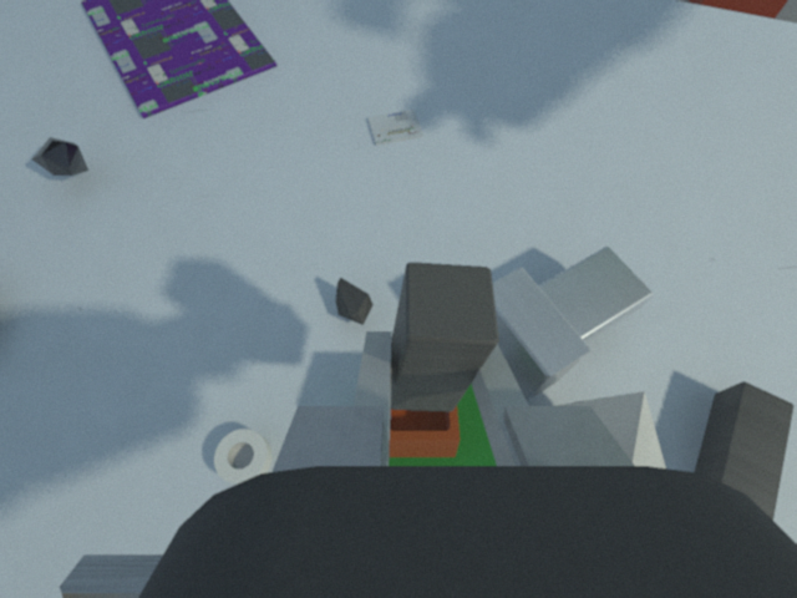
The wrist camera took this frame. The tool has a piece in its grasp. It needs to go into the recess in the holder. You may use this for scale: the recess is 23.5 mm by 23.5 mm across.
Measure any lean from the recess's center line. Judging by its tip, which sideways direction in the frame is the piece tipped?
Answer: Left
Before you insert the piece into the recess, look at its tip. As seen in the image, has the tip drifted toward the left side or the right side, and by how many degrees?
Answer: The left side, 6 degrees
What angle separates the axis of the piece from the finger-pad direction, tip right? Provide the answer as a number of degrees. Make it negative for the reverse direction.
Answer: -6
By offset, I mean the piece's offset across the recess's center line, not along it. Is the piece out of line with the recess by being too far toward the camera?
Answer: Yes
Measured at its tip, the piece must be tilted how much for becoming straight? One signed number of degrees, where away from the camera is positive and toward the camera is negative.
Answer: -7°
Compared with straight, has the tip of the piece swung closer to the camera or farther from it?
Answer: farther
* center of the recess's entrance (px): (418, 402)
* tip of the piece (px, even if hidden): (420, 379)
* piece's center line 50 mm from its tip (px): (448, 307)
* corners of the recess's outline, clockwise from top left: (389, 376), (446, 376), (450, 431), (388, 431)
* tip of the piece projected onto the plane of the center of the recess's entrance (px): (417, 413)
